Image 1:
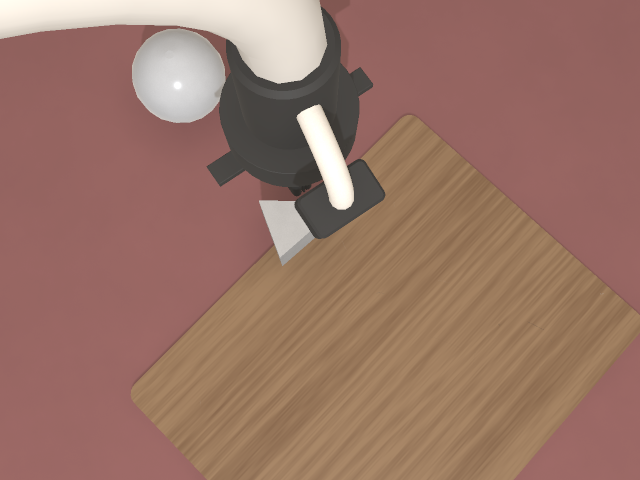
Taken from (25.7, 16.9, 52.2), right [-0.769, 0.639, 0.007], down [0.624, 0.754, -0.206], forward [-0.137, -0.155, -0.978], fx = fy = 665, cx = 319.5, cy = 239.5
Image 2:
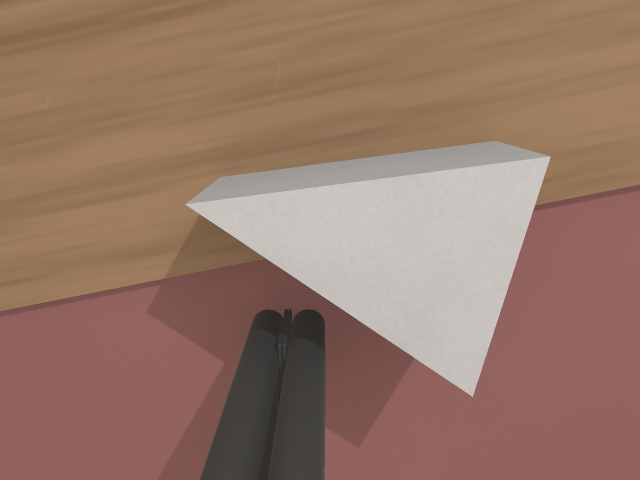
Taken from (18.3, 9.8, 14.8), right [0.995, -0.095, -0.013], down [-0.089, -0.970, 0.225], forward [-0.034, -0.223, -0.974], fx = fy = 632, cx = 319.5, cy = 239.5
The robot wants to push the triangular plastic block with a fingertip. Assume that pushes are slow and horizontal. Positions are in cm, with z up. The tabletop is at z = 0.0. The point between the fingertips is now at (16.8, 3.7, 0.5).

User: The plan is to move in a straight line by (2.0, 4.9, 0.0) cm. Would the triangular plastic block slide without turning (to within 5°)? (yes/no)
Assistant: no

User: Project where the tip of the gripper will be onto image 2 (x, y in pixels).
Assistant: (355, 141)

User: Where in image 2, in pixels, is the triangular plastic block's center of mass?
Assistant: (392, 234)
